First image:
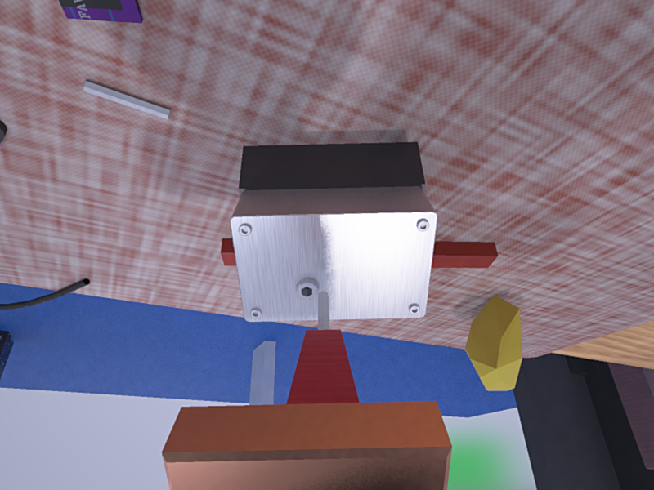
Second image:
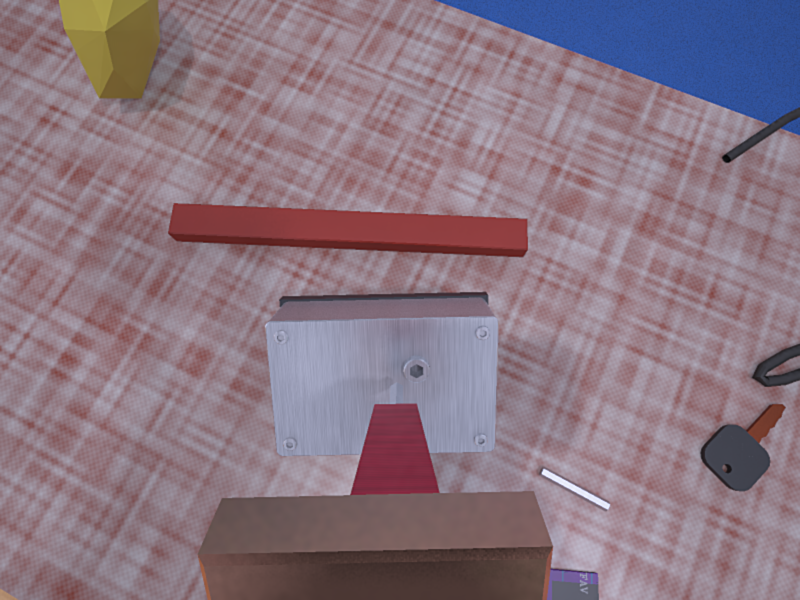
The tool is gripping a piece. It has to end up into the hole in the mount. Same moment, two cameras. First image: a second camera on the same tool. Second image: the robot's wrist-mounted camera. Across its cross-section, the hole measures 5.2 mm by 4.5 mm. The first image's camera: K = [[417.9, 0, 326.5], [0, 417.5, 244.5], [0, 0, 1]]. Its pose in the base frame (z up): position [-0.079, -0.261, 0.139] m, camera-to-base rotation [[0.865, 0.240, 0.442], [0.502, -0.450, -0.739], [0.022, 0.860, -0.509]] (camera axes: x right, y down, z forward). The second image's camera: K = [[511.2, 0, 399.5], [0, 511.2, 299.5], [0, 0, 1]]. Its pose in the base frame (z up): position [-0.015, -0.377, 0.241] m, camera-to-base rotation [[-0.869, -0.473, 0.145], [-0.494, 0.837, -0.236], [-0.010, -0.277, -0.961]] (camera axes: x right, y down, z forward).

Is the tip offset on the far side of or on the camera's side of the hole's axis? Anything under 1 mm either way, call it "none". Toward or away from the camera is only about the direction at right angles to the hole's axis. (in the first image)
Camera's side

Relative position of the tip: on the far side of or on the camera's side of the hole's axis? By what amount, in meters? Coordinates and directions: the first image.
Camera's side, 0.0035 m

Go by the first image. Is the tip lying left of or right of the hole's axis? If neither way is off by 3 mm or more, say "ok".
Right

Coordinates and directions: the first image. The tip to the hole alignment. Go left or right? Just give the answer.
Left

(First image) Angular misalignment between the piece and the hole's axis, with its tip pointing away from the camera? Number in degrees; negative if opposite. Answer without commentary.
-3

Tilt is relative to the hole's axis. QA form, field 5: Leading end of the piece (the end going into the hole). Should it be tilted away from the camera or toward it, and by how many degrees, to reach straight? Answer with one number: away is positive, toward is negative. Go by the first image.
3°
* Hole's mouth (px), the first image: [306, 291]
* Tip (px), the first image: [323, 294]
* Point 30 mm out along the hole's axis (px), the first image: [304, 342]
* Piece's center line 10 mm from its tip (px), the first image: [323, 312]
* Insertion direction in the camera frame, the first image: [-0.01, -0.48, 0.87]
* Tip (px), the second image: [396, 388]
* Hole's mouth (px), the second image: [416, 371]
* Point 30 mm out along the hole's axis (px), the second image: [420, 411]
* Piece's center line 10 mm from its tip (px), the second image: [396, 400]
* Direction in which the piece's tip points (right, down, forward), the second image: [0.01, -0.19, 0.98]
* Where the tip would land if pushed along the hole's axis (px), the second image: [397, 380]
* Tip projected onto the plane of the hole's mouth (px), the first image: [323, 285]
